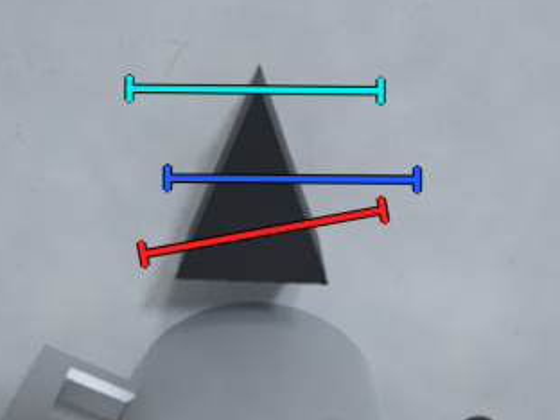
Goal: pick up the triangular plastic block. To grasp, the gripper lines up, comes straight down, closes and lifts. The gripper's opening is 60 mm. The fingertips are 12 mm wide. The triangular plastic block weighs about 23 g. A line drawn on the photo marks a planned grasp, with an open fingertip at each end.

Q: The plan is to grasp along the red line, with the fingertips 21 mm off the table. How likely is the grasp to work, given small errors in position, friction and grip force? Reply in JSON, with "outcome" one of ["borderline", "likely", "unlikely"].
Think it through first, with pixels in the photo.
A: Open fingertips: (143, 254) and (383, 209)
Way in: clear.
The fingers overlap it by 9 mm from their tips.
Width at the pads: 32 mm
Once gripped, the pads press on it about 25° from head-on.
Weight: about 23 g
Center of mass: (254, 201), 8 mm horizontally from the middle of where it's gripped
The pads can hold that.
Answer: {"outcome": "likely"}
